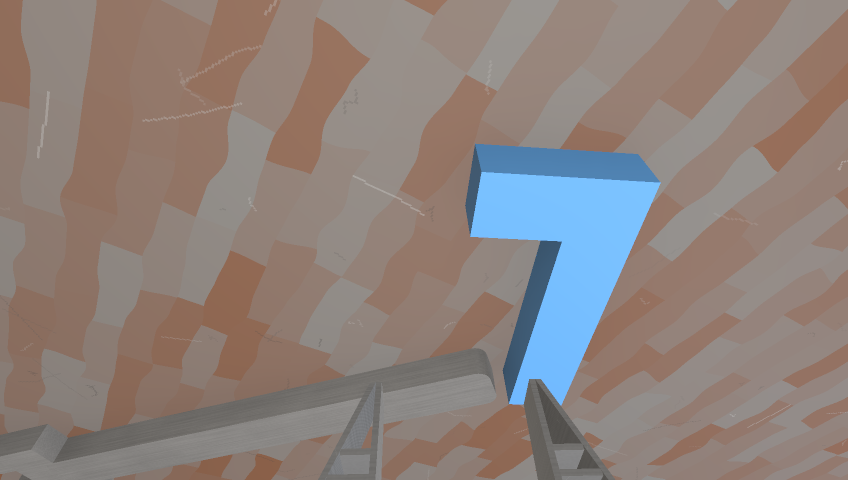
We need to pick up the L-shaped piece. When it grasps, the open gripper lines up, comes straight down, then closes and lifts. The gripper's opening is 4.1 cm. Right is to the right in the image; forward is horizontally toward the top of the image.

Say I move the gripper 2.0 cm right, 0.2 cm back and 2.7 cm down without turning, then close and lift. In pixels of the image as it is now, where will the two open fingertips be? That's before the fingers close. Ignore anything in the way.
(447, 326) and (570, 323)

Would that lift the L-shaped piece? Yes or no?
No
